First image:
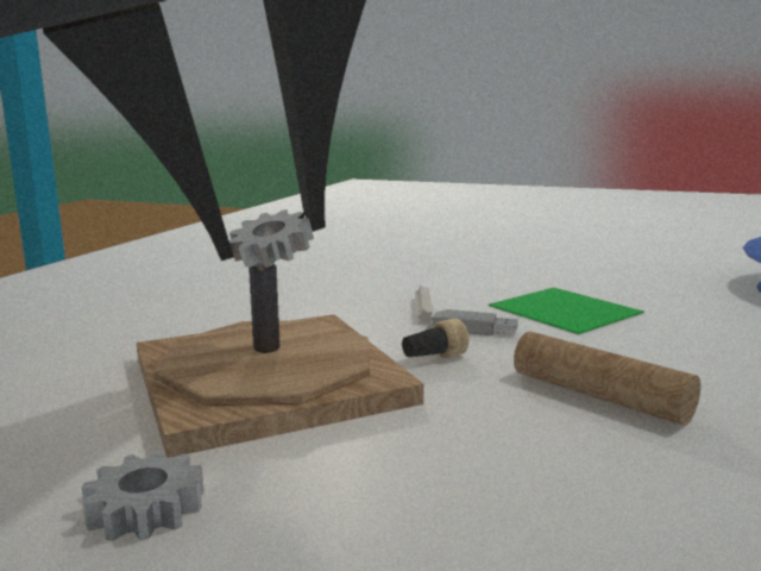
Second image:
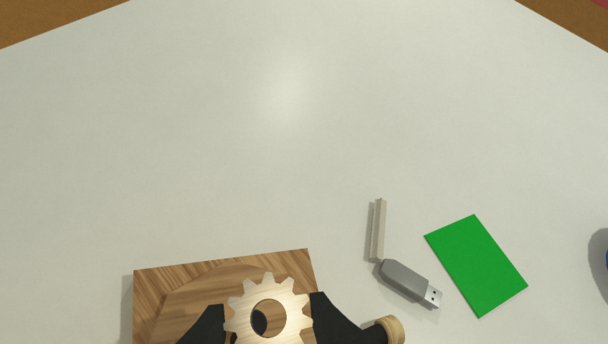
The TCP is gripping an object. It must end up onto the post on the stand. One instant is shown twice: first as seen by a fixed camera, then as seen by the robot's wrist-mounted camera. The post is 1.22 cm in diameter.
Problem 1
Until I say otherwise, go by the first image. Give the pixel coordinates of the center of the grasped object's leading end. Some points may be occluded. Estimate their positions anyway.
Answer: (273, 246)

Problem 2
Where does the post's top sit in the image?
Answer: (262, 264)

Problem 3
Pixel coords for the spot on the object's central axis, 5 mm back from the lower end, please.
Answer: (271, 236)

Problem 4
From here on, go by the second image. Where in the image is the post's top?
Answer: (253, 323)

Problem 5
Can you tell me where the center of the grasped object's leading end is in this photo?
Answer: (269, 317)

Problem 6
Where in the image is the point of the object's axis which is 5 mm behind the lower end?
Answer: (268, 317)

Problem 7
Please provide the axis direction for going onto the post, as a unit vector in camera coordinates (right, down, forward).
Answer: [-0.27, 0.57, 0.78]

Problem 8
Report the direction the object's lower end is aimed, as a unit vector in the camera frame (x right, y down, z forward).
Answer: [-0.05, 0.38, 0.92]

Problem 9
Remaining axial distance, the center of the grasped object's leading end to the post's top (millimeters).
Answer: 7.4 mm

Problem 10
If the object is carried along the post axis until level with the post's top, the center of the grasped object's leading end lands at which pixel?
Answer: (266, 322)

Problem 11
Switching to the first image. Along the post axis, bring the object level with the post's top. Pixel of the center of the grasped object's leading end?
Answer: (274, 263)

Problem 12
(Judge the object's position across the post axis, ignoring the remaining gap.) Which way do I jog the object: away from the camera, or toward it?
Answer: toward

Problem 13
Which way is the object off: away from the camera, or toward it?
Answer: away

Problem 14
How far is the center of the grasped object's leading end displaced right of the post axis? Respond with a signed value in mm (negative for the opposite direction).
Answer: 5.3

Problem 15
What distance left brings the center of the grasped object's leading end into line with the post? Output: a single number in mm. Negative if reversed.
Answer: 5.3

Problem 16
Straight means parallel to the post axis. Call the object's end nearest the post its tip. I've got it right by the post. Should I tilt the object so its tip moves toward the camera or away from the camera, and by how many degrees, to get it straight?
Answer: Tip toward the camera, 14°

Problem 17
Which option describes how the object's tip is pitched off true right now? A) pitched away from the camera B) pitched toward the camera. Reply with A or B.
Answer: A

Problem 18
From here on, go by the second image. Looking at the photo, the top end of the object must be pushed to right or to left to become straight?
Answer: right
